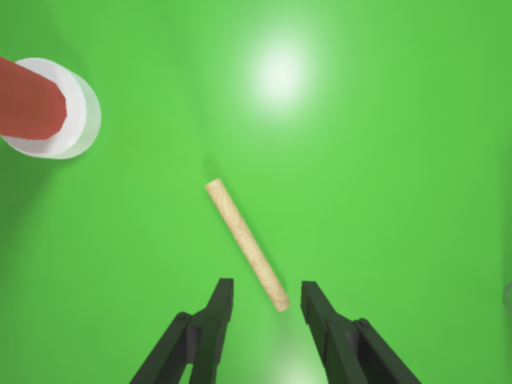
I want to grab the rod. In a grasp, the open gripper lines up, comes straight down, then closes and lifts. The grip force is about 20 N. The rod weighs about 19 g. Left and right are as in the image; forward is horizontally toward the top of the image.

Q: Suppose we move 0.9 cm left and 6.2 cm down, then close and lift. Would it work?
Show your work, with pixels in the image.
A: Open fingertips: [232, 255] and [279, 257]
Their height above the table: 0.6 cm
Way in: clear.
The fingers overlap it by 1.0 cm from their tips.
Width at the pads: 3.0 cm
Once gripped, the pads press on it head-on.
Weight: about 19 g
Center of mass: [248, 245], 1.5 cm horizontally from the middle of where it's gripped
The pads can hold that.
Answer: Yes
